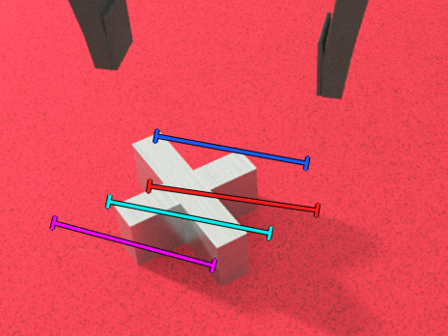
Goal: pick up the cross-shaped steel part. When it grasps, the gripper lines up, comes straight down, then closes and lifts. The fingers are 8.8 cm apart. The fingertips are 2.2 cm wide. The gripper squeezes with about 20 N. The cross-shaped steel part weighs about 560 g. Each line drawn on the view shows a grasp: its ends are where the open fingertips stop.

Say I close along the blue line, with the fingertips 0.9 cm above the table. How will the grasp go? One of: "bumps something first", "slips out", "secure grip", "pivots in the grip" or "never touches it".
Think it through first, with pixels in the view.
Open fingertips: (156, 136) and (306, 163)
Way in: clear.
Between the pads: nothing. They close 0.7 cm to the side of it.
Answer: never touches it
